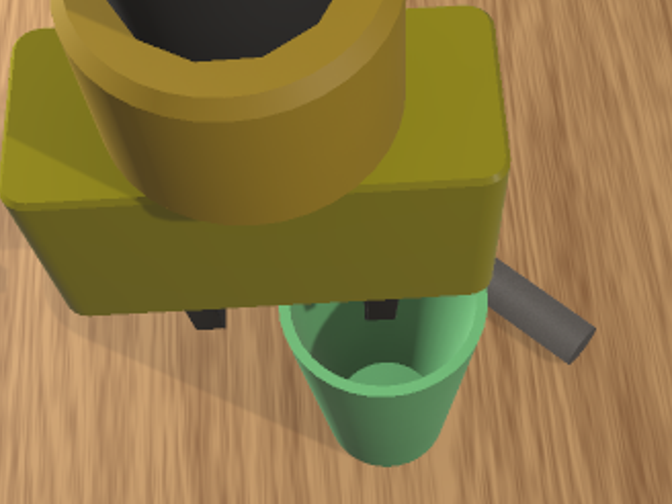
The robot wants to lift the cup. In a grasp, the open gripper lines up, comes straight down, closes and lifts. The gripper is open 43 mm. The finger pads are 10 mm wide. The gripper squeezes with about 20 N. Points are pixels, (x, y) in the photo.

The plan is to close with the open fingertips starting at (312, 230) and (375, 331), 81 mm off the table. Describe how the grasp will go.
It's held firmly, and lifts cleanly.
